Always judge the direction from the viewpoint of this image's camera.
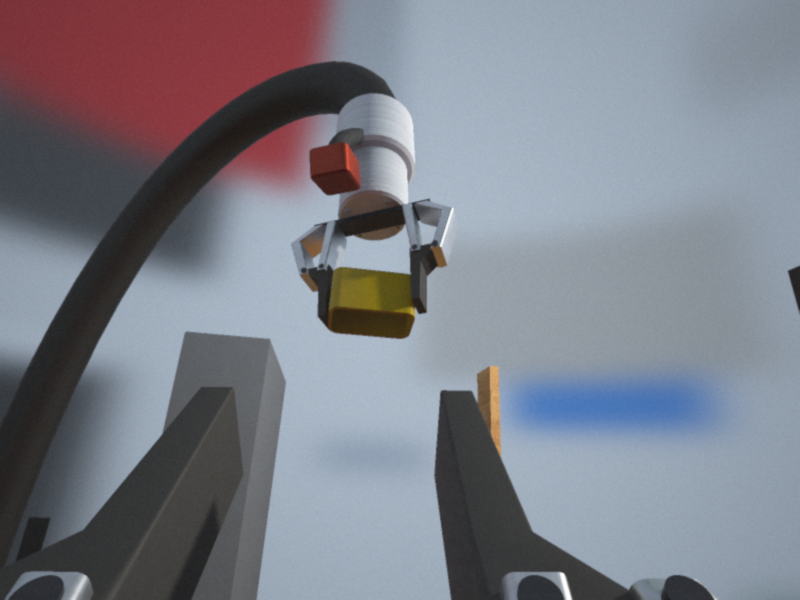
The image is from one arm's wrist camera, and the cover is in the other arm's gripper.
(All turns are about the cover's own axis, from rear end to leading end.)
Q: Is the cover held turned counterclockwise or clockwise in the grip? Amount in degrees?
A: 25.5° clockwise

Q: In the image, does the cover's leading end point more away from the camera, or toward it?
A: toward
